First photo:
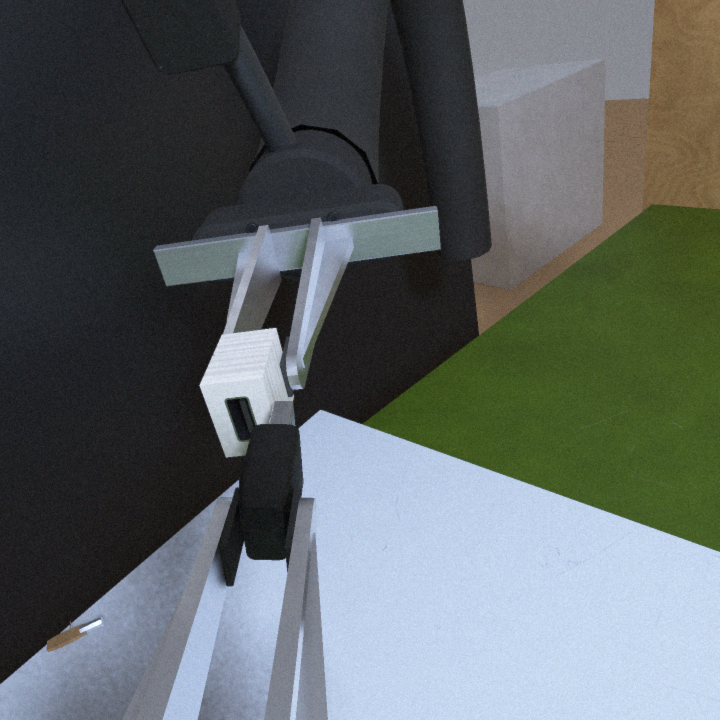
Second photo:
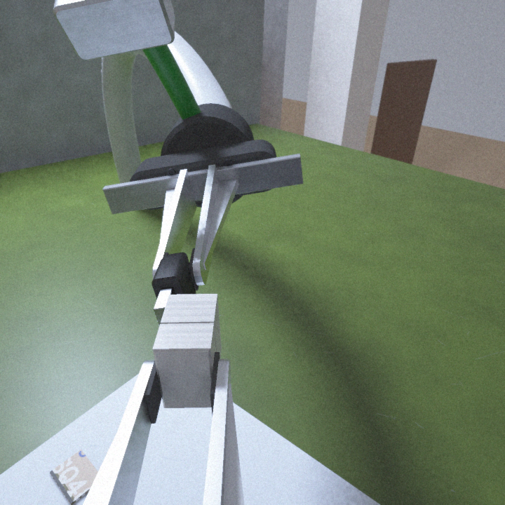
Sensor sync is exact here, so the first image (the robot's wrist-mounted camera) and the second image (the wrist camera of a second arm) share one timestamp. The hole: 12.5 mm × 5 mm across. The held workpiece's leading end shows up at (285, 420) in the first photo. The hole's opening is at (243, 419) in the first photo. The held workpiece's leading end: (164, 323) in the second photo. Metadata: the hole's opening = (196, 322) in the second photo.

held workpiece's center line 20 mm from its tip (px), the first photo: (273, 482)
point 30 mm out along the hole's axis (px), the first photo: (213, 516)
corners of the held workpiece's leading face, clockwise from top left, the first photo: (273, 400), (293, 400), (296, 439), (278, 439)
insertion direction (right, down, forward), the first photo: [0.02, -0.53, 0.84]
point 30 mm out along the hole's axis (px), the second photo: (205, 271)
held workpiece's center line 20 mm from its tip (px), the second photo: (175, 288)
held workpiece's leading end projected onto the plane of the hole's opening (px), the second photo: (164, 325)
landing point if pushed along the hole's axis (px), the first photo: (286, 417)
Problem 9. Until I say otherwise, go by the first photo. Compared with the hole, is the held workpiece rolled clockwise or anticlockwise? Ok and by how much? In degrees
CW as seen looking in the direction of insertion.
8° clockwise
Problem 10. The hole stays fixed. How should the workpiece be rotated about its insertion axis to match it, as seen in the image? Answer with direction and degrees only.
counterclockwise 8 degrees
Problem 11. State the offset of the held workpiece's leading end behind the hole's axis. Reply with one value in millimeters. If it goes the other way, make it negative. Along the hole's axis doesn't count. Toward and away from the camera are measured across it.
-3.5
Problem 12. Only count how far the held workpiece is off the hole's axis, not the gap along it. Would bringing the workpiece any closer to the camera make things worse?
Yes
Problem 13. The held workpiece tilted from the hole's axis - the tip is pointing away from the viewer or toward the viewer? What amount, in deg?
1° toward
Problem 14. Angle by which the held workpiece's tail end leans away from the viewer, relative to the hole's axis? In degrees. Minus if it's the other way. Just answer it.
+1
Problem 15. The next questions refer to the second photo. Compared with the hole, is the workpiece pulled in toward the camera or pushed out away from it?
Pushed out
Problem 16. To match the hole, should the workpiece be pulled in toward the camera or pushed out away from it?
Pulled in
